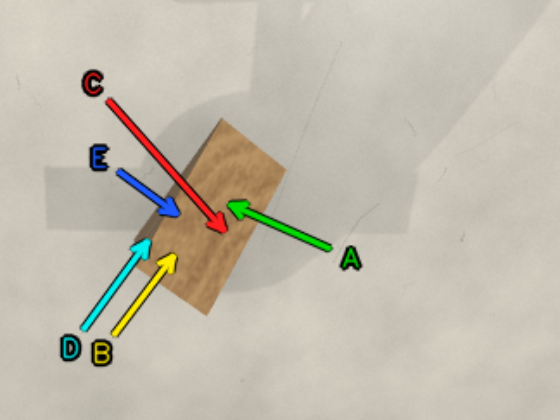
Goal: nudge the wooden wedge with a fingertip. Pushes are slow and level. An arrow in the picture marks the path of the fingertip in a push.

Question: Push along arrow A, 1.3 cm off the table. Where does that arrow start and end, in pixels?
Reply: From (328, 248) to (230, 204)

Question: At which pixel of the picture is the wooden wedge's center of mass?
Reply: (198, 229)

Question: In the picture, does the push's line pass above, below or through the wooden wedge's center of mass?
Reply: Above it

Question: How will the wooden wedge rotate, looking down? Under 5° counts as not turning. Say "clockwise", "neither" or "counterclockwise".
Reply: counterclockwise
